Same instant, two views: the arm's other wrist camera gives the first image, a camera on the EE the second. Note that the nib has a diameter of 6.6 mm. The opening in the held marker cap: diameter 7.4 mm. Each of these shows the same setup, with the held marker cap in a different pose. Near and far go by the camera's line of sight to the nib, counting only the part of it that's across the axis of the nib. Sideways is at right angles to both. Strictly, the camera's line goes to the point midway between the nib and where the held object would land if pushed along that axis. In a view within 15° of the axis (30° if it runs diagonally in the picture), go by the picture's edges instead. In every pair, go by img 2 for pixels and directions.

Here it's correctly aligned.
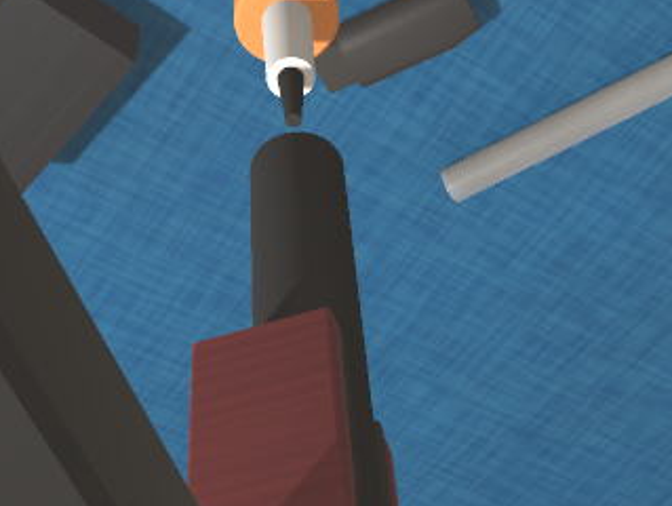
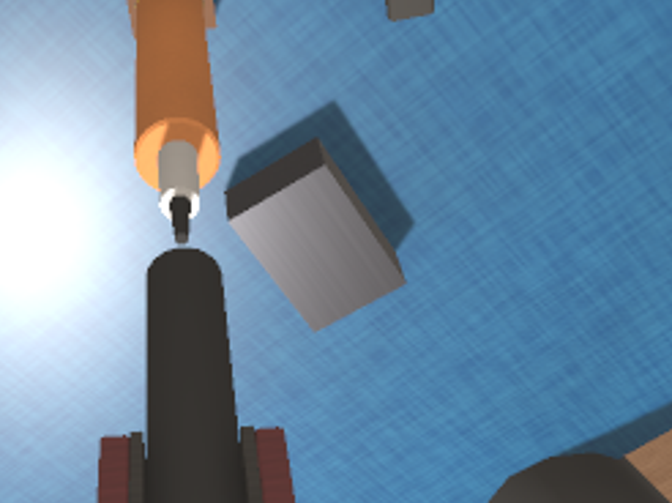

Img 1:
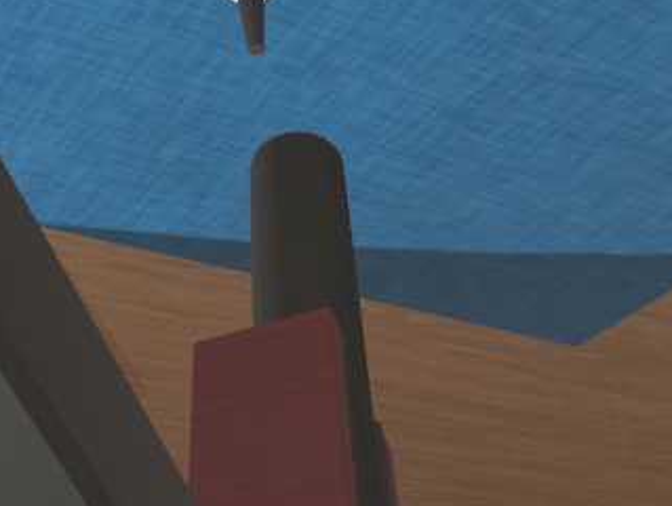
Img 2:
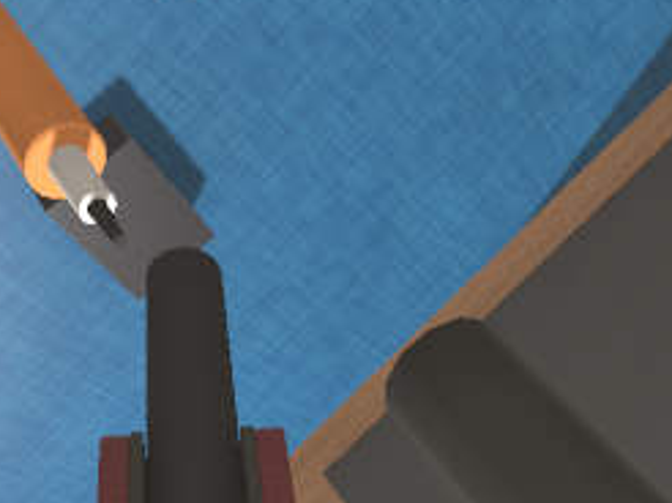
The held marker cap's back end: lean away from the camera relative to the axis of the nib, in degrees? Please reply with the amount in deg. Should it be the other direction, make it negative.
-12
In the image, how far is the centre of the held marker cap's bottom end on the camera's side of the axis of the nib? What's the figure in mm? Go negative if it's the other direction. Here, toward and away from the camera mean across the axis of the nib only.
0.3
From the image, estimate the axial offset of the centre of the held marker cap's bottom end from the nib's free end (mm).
14.7

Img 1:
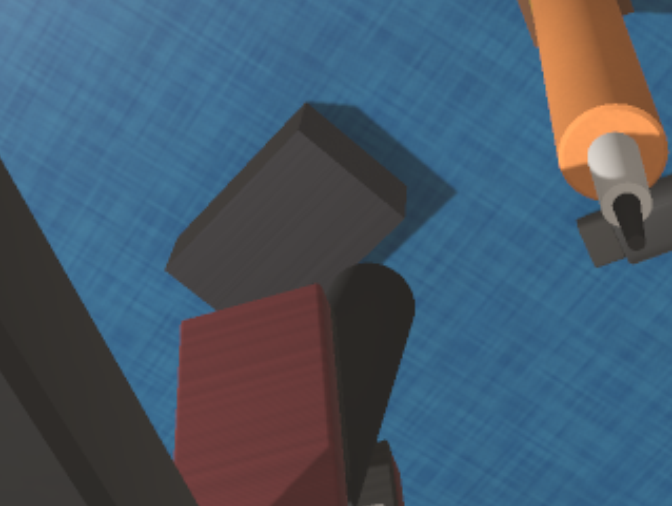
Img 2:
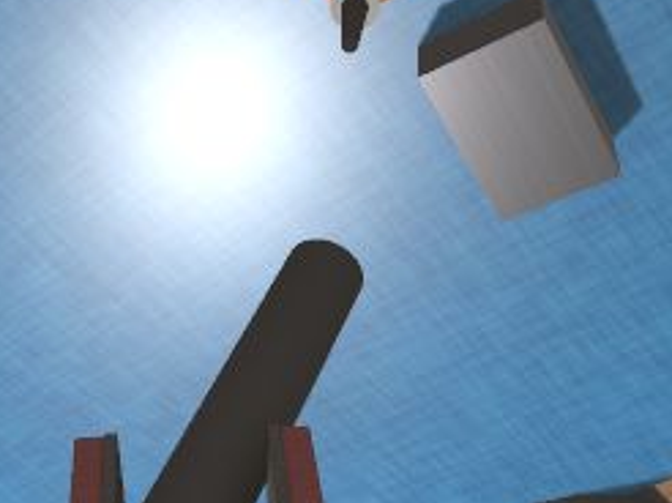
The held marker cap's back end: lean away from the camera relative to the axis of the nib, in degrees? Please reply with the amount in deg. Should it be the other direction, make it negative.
1
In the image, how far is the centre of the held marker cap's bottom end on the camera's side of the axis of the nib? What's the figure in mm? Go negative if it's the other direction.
-30.8
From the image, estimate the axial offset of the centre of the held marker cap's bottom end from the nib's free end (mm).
3.2

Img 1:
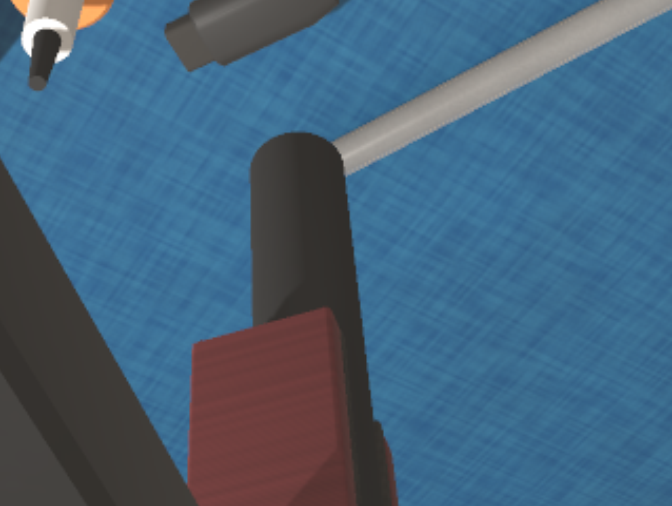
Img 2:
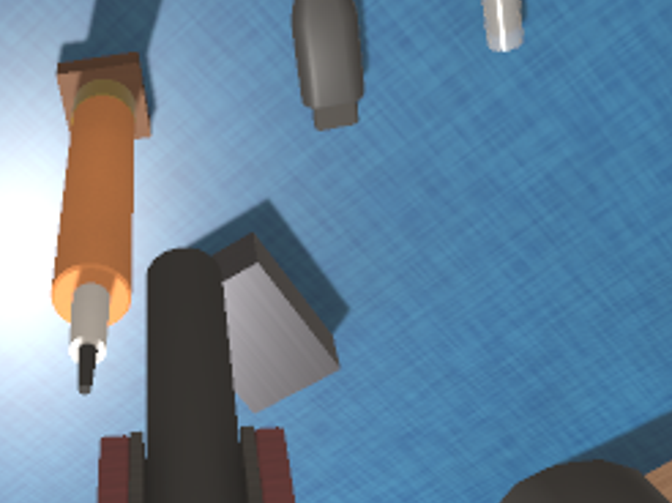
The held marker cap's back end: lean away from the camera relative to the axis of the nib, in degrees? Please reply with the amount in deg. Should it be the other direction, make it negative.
0
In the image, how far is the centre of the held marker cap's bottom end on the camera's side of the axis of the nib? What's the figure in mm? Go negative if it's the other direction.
26.1
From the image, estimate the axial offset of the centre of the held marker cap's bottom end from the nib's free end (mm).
6.8
